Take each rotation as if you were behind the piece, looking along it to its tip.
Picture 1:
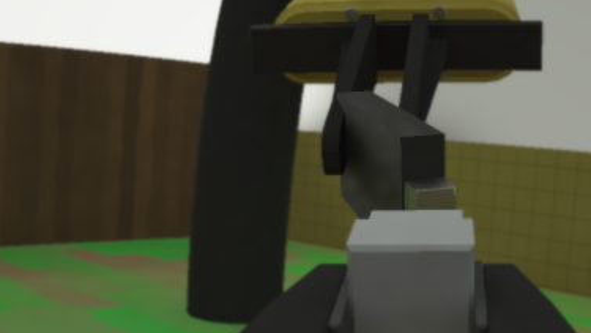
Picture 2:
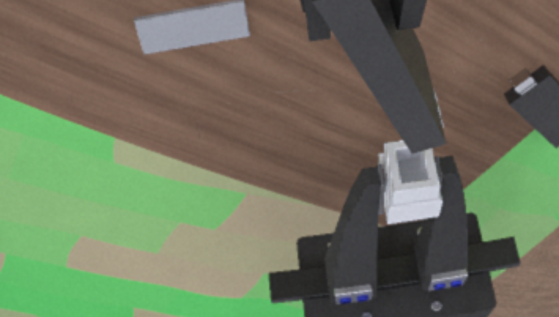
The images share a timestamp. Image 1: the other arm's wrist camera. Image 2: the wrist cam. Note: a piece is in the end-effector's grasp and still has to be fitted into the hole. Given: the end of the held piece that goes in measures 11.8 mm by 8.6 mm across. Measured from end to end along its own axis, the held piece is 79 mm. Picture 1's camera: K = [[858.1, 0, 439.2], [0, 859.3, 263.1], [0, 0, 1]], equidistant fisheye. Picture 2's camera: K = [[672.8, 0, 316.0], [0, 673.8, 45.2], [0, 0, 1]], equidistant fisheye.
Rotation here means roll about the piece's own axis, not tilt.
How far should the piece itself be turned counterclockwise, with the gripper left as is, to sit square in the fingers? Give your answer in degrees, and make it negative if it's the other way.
0.1
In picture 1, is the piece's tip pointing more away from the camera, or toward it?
toward
